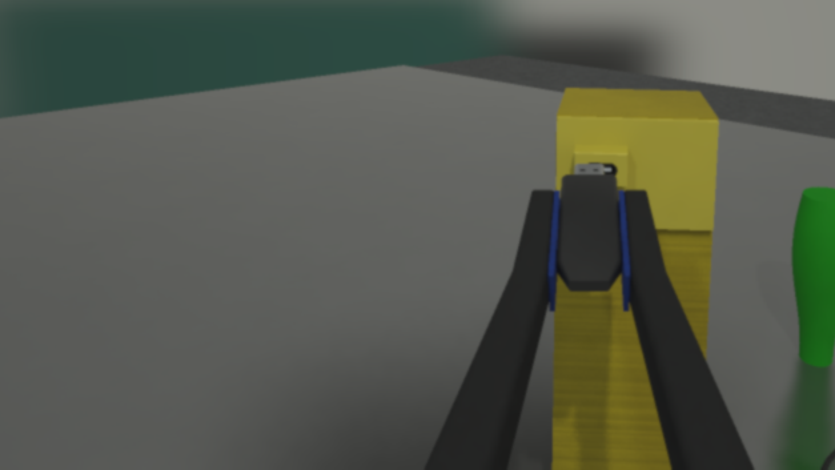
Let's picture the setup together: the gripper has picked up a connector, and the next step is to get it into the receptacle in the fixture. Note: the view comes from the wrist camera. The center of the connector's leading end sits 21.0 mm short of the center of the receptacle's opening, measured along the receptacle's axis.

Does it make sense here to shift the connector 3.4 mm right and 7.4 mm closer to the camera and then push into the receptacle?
Not yet. That move goes the wrong way. Swing the connector's tail end 3° left and 17° closer to the camera, pivoting on its leading end. Move the connector 3.4 mm right and 7.4 mm farther from the camera. Then push it straight in.
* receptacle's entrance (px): (600, 170)
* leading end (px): (589, 166)
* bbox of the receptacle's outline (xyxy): [586, 165, 614, 175]
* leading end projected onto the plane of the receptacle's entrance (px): (591, 146)
